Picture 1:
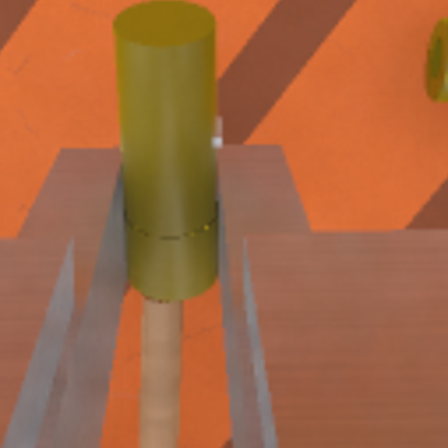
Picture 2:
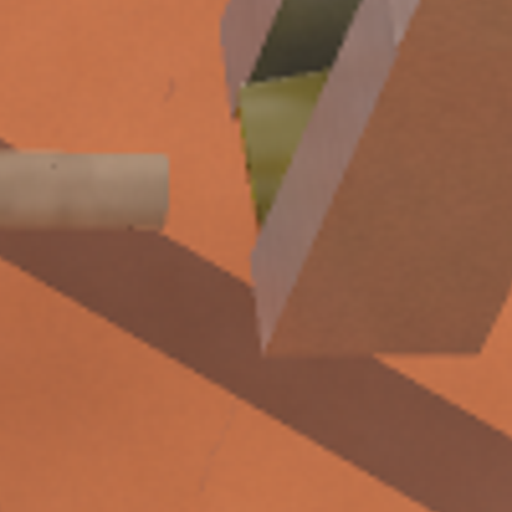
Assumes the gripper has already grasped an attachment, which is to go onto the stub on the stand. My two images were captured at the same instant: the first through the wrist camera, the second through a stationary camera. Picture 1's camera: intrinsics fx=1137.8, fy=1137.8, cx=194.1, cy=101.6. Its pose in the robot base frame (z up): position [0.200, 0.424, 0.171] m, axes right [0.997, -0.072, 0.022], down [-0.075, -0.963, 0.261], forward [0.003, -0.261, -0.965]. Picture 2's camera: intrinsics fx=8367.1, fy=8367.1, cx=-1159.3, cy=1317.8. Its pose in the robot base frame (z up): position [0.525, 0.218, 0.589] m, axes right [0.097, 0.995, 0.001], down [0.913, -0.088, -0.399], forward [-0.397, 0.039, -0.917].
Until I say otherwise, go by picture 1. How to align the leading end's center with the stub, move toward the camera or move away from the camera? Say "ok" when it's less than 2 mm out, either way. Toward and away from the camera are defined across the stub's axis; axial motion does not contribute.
Away
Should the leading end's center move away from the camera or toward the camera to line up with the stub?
Away
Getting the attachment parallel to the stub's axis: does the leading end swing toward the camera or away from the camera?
Toward
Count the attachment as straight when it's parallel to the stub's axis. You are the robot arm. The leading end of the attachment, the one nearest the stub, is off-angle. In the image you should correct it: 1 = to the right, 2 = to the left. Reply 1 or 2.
2
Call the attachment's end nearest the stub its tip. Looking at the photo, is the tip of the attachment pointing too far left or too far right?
It's pointing too far right.
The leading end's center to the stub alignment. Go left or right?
Left
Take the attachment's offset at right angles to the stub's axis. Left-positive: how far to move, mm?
1.3 mm
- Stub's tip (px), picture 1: (163, 293)
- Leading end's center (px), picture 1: (173, 271)
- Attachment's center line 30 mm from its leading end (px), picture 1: (166, 83)
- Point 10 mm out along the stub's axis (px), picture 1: (165, 228)
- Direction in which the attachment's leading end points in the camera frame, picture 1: [0.02, 0.85, 0.52]
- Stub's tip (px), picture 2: (163, 191)
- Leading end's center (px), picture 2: (250, 167)
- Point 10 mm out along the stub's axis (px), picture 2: (290, 192)
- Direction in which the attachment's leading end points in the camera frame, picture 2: [-0.96, 0.15, 0.24]
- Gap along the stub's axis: 5.9 mm
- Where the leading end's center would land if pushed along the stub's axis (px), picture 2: (174, 166)
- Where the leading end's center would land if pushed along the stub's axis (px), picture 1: (171, 311)
